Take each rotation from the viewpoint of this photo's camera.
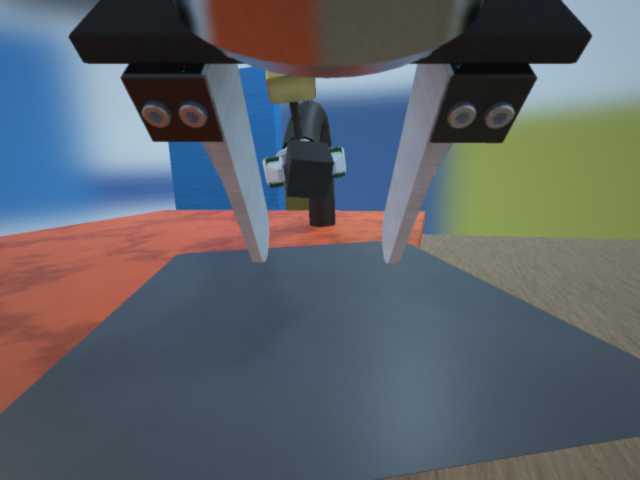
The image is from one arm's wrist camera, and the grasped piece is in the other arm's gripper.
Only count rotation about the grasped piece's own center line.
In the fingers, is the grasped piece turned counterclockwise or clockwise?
Clockwise
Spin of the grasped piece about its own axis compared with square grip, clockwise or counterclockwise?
Clockwise
